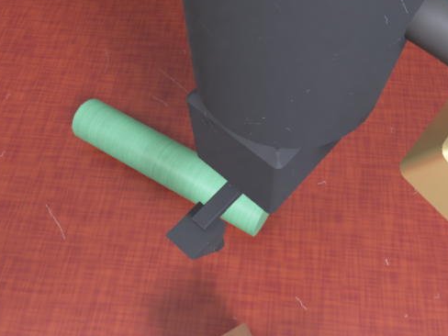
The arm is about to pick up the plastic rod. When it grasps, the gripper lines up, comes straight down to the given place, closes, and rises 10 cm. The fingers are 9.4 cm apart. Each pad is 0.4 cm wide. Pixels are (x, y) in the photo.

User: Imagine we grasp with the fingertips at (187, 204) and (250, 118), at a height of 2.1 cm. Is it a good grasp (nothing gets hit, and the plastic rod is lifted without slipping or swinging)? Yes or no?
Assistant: Yes
